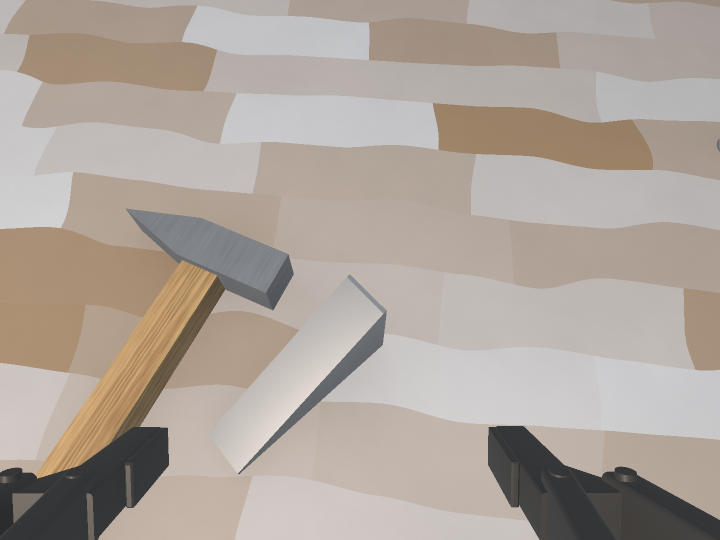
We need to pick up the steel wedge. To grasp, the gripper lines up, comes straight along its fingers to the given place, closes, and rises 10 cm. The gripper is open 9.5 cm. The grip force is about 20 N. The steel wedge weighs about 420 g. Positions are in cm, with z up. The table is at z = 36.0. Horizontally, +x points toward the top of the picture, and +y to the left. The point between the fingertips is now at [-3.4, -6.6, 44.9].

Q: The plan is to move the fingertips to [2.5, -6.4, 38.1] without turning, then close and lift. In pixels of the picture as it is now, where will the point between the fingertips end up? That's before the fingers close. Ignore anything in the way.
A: [334, 331]

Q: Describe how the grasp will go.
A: It's held firmly, and lifts cleanly.

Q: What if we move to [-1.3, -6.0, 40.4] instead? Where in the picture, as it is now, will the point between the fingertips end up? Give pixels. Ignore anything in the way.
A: [320, 403]

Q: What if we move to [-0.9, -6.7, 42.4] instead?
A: [334, 381]

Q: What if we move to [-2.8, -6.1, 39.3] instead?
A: [323, 447]

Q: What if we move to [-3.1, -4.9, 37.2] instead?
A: [299, 459]

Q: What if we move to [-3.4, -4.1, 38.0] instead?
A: [276, 467]

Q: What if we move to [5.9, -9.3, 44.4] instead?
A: [403, 194]
